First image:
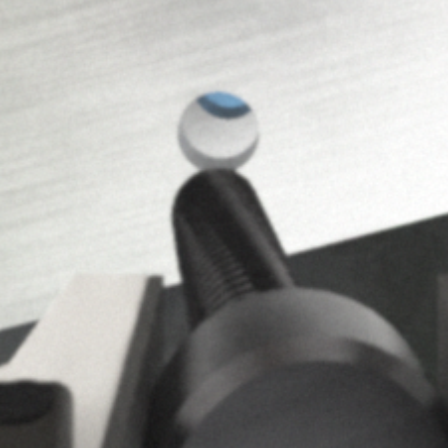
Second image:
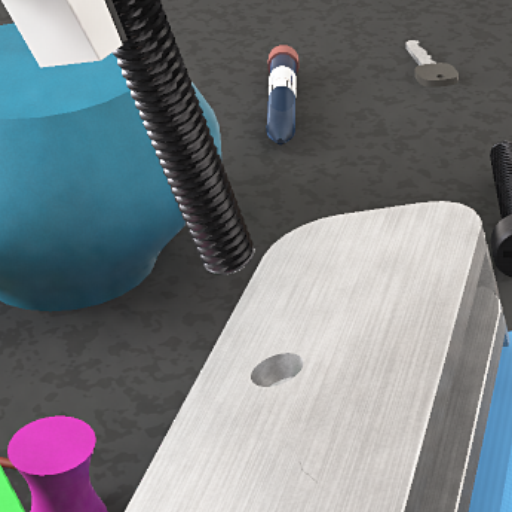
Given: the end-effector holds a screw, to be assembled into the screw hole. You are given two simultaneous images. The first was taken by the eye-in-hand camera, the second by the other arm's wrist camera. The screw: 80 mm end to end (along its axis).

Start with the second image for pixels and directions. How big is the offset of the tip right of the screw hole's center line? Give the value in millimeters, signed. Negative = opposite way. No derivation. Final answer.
-1
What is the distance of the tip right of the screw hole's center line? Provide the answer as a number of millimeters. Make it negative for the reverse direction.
-1
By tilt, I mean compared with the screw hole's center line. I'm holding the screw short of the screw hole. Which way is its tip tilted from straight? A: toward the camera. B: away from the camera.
B
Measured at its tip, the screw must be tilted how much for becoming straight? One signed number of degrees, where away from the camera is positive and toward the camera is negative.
-12°
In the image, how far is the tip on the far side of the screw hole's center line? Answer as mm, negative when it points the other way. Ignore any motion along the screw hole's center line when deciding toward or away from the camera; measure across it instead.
-2
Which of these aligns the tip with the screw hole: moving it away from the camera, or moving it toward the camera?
away
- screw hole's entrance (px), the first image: [218, 132]
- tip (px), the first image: [214, 211]
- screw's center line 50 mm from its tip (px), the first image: [260, 355]
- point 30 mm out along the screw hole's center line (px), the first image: [202, 209]
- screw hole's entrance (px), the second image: [277, 369]
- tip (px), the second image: [229, 258]
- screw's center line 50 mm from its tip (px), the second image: [148, 57]
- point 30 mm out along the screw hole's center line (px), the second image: [235, 261]
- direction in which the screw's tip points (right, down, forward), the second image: [0.25, 0.67, 0.69]
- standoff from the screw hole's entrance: 32 mm
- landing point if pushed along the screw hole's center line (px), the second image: [274, 374]
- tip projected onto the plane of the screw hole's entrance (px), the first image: [229, 129]
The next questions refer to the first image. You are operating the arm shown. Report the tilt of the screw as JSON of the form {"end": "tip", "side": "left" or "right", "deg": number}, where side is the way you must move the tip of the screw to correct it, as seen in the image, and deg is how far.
{"end": "tip", "side": "right", "deg": 7}
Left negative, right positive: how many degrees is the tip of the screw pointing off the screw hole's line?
-7°
